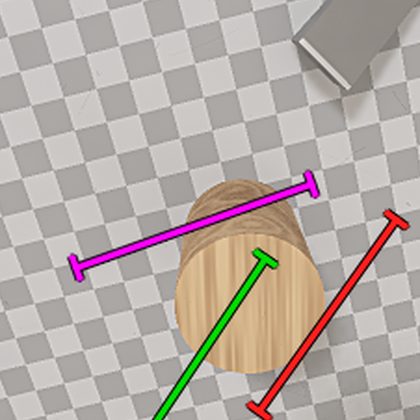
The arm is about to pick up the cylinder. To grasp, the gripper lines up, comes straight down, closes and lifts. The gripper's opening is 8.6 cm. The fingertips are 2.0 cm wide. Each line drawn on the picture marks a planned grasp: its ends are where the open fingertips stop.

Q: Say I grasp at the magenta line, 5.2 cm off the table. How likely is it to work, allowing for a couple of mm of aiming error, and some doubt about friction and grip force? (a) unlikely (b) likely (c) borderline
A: a
